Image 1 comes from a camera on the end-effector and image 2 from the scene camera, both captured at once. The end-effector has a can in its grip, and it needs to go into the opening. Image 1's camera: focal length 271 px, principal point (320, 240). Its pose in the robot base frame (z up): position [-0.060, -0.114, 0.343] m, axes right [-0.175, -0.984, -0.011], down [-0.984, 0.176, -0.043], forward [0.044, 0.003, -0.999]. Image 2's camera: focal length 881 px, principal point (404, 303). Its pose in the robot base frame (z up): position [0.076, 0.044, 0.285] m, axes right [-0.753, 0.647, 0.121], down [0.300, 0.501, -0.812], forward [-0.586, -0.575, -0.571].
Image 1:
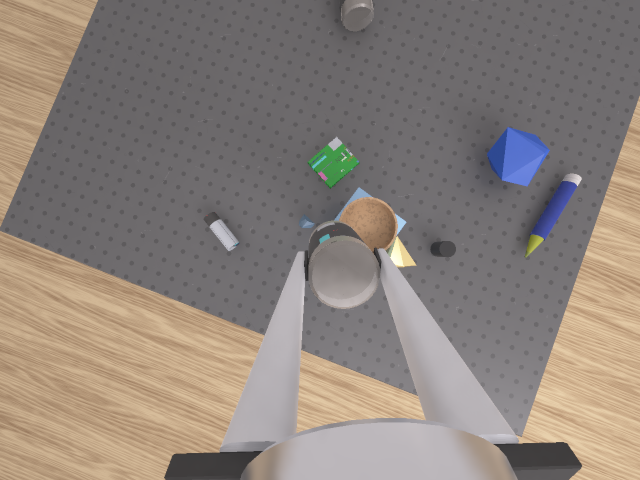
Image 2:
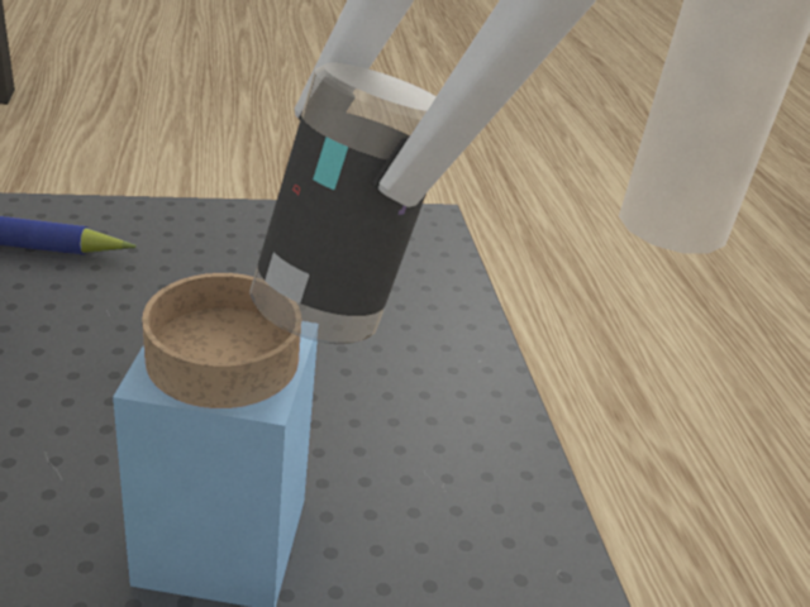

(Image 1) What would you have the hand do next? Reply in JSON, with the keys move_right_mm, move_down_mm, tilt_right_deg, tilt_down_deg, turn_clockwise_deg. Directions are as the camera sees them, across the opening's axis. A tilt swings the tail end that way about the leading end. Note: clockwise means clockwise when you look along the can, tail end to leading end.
{"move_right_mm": 30.4, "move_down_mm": -16.3, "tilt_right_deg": -3, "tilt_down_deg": -16, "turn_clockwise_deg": 0}
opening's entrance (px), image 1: (368, 226)
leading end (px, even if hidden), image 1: (333, 244)
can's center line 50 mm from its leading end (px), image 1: (340, 264)
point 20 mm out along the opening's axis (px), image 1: (372, 223)
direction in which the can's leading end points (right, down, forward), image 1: [-0.04, -0.23, 0.97]
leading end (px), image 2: (312, 312)
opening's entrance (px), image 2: (223, 316)
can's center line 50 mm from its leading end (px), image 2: (364, 157)
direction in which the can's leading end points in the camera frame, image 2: [-0.32, 0.86, 0.39]
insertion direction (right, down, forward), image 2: [-0.12, 0.81, 0.57]
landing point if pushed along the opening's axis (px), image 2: (309, 359)
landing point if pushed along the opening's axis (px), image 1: (332, 245)
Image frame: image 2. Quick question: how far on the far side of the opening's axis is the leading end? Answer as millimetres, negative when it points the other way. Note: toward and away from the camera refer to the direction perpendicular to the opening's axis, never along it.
-20.9
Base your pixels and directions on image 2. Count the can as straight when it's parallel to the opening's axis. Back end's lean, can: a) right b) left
a
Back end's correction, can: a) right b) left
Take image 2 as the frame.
b
